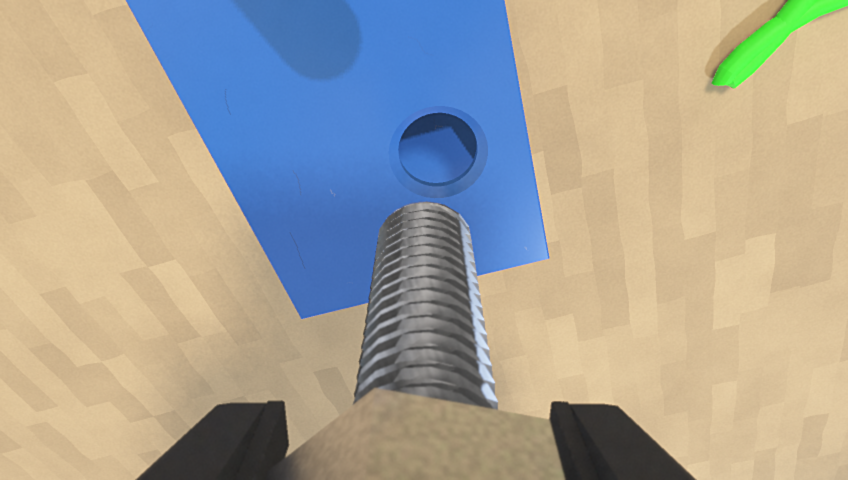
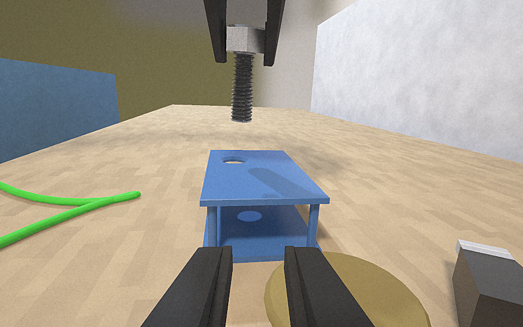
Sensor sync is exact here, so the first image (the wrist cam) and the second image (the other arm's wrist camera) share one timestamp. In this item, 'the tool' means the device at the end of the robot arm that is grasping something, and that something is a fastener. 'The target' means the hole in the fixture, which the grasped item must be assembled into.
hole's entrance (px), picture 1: [438, 154]
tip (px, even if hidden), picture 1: [424, 241]
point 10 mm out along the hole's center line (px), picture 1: [442, 175]
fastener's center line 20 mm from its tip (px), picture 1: [424, 317]
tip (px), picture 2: [241, 120]
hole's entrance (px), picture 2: [234, 159]
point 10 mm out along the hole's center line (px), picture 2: [234, 146]
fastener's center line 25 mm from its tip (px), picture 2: [243, 84]
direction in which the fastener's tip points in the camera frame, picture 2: [-0.08, 0.94, 0.32]
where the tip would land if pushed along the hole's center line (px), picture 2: [240, 159]
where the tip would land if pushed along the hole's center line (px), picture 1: [418, 166]

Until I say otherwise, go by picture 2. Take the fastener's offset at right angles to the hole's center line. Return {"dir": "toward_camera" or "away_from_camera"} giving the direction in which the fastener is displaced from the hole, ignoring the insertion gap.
{"dir": "away_from_camera"}

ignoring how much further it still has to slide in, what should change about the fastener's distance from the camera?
make it closer

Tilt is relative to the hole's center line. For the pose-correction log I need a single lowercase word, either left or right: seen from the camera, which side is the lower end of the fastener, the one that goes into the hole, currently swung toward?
left

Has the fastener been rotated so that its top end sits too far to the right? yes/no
yes

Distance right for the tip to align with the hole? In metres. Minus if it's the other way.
-0.0048

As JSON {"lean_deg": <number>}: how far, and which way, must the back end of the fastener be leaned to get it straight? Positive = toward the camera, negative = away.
{"lean_deg": -4}

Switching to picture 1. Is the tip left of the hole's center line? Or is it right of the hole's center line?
left

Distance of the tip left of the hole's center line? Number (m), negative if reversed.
0.0046

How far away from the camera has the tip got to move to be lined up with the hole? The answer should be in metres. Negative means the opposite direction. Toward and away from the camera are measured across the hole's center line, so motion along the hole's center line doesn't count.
-0.0020

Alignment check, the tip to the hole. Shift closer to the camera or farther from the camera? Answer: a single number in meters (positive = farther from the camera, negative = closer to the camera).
-0.0020

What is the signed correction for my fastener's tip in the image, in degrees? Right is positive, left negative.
-2°

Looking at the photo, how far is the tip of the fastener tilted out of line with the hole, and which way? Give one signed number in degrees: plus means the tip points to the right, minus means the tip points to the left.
2°
